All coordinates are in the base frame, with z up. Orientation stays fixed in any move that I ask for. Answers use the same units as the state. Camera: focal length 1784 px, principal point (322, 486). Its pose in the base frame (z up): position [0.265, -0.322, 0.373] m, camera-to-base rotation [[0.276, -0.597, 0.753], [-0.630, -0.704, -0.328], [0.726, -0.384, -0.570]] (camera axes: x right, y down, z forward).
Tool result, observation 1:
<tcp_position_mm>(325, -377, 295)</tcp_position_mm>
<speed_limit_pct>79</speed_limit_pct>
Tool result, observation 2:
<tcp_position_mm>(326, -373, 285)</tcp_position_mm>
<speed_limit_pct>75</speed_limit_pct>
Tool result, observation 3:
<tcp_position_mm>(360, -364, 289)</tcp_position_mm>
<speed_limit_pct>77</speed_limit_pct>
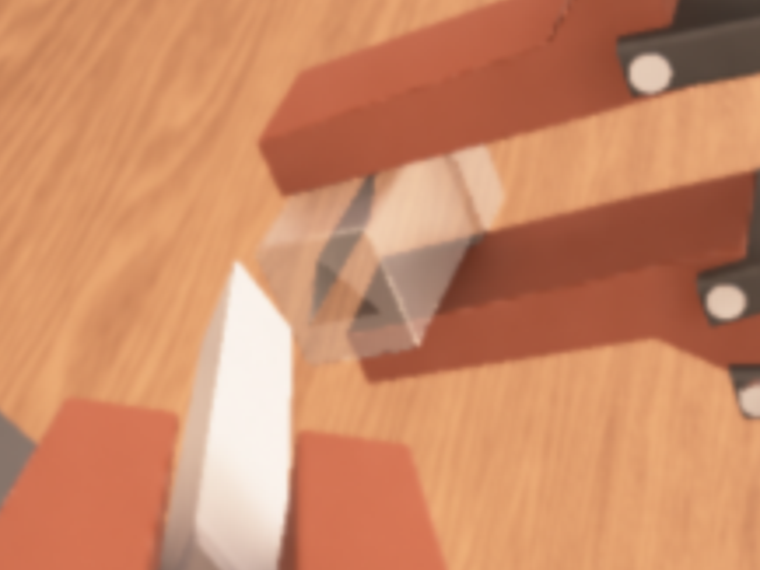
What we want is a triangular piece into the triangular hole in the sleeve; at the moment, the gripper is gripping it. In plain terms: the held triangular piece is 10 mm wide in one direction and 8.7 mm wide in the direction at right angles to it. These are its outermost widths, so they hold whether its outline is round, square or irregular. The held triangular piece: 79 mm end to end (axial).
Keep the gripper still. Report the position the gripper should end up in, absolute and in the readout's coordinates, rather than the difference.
(360, -364, 289)

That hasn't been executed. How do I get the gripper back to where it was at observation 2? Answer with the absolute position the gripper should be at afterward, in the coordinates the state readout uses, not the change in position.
(326, -373, 285)
